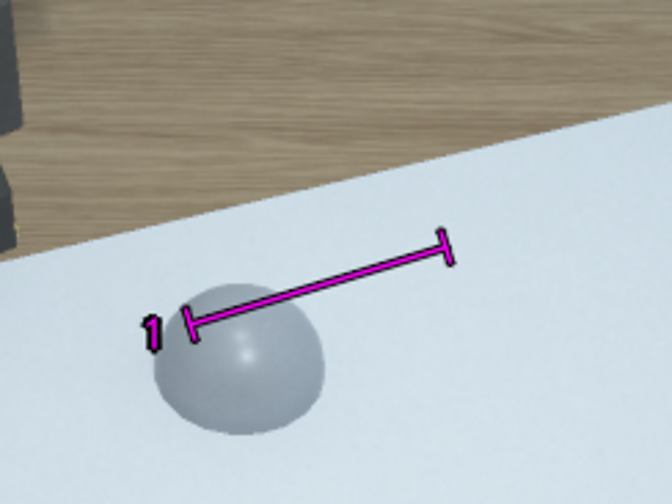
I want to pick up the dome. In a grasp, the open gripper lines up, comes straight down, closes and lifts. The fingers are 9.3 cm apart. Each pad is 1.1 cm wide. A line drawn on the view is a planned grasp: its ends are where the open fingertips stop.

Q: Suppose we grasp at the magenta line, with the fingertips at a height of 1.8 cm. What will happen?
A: A finger hits the dome on the way in.
